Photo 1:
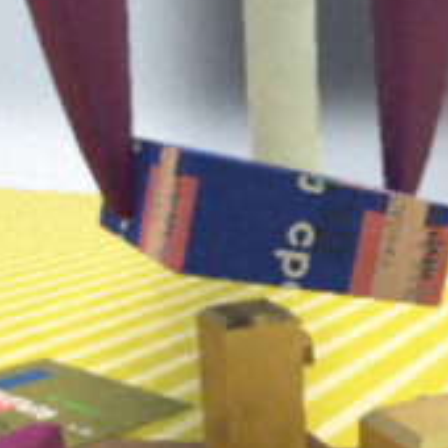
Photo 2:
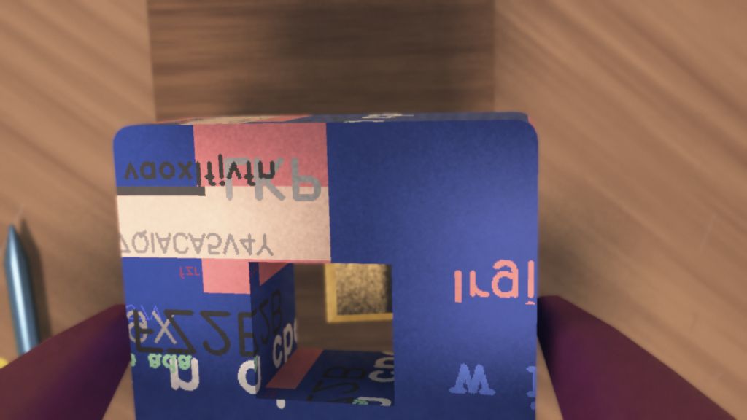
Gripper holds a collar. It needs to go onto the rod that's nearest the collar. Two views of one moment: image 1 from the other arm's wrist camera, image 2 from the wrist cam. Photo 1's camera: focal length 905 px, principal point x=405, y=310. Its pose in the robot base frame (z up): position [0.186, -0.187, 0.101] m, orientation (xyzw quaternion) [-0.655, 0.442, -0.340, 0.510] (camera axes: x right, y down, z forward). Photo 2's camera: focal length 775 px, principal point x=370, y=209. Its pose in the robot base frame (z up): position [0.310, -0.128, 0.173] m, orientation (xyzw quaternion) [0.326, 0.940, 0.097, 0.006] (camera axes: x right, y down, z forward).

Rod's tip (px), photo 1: x=247, y=308
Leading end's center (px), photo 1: x=263, y=264
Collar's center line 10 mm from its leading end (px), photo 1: x=273, y=211
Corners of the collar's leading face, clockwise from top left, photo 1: x=94, y=223, x=321, y=257, x=445, y=308, x=174, y=274
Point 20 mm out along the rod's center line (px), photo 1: x=242, y=200
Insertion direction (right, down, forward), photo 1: [0.01, 0.97, 0.25]
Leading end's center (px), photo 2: x=353, y=292
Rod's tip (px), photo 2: x=375, y=276
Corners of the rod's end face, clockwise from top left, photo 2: x=334, y=239, x=413, y=236, x=414, y=312, x=337, y=315
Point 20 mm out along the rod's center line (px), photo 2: x=384, y=319
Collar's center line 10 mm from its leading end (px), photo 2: x=336, y=313
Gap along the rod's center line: 7.8 mm
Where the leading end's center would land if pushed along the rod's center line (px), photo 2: x=351, y=277
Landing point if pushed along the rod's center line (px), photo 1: x=265, y=305

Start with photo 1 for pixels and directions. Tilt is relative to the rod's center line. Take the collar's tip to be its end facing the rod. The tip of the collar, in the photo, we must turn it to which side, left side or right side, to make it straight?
right

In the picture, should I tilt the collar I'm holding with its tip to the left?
No

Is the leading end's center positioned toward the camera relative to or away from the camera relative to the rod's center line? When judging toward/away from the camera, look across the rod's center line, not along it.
Away

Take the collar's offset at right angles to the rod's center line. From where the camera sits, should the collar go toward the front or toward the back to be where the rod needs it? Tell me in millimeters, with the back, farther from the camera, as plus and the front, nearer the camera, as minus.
-1.3 mm

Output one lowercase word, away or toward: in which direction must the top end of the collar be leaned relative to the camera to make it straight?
toward

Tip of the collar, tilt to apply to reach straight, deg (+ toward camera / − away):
-4°
